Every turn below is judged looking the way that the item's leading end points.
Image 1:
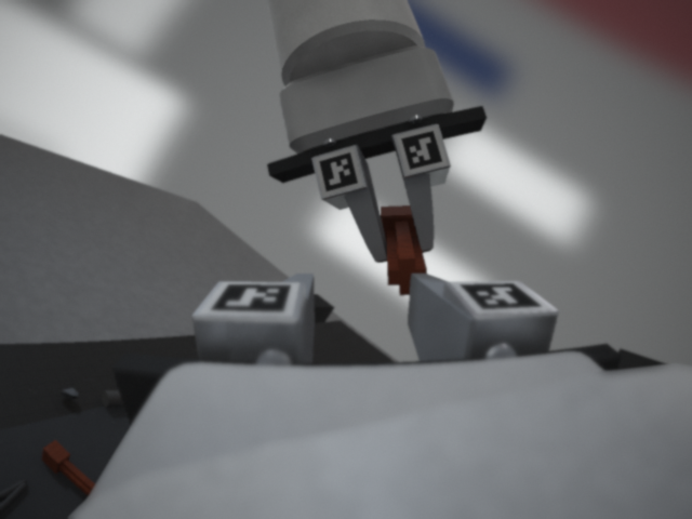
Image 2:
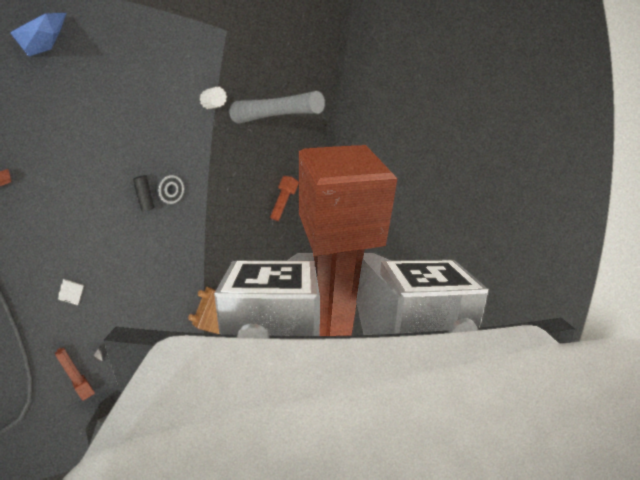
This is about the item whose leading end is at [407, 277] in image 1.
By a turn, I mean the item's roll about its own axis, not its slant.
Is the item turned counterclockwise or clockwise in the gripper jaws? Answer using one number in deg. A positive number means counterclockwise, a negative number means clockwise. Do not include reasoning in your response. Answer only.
12
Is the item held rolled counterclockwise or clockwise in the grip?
Counterclockwise
